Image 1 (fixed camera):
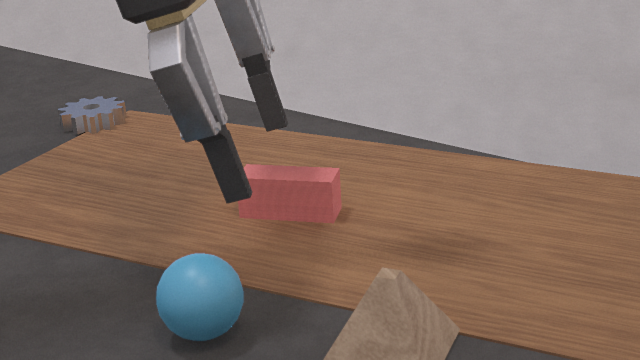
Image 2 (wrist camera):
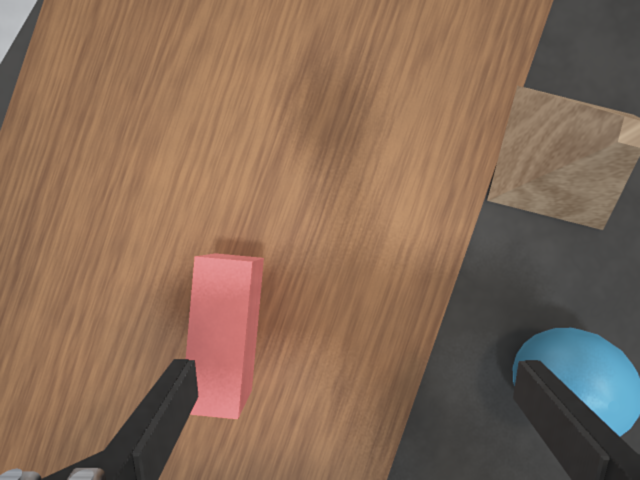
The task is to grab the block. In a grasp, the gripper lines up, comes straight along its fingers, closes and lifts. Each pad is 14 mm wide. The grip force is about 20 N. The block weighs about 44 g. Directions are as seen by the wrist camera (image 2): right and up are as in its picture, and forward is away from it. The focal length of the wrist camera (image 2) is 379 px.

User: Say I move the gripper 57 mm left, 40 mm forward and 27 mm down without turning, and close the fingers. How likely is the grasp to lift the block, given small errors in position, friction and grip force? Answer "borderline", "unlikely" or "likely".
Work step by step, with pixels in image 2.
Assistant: Open fingertips: [96, 406] and [336, 407]
Their height above the table: 24 mm
Way in: clear.
The fingers overlap it by 6 mm from their tips.
Width at the pads: 24 mm
Once gripped, the pads press on it head-on.
Weight: about 44 g
Center of mass: [225, 329]
The pads can hold that.
Answer: likely

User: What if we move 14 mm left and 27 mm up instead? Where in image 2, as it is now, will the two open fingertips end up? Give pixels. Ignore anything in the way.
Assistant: [154, 298] and [471, 298]

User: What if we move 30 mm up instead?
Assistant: [197, 288] and [514, 288]
